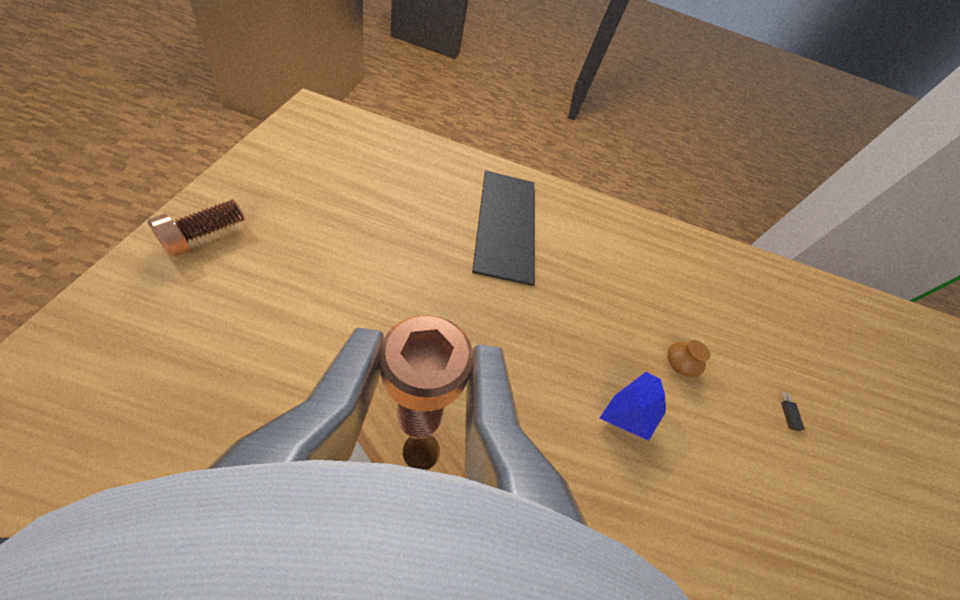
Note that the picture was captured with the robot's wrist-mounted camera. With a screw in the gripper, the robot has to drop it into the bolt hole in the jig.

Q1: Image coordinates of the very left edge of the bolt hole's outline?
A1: (402, 450)
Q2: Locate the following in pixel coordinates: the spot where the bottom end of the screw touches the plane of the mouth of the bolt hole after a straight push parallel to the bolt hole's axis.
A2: (410, 445)
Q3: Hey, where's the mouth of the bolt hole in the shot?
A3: (421, 451)
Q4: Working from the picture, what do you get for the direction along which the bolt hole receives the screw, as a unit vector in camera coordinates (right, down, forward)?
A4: [-0.21, 0.57, 0.80]
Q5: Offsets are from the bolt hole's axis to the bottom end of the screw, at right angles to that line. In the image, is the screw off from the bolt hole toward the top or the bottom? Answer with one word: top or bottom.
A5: top
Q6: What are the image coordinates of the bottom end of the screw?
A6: (419, 417)
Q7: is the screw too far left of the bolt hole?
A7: yes
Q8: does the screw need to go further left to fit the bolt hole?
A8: no
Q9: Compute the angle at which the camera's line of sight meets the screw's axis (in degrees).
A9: 21°
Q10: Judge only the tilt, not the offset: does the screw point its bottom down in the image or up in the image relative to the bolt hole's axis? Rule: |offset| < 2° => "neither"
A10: down
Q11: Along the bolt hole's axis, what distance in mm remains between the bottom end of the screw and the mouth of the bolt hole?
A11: Unclear when looking along the axis: about 27 to 46 mm. A look from the side would settle it.
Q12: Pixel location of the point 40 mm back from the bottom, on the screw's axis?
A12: (426, 364)
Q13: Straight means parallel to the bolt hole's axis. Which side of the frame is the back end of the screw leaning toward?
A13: Left
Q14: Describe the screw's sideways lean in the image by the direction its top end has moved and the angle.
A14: Left, 4°
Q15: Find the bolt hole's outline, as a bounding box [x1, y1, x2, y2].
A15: [402, 431, 440, 471]
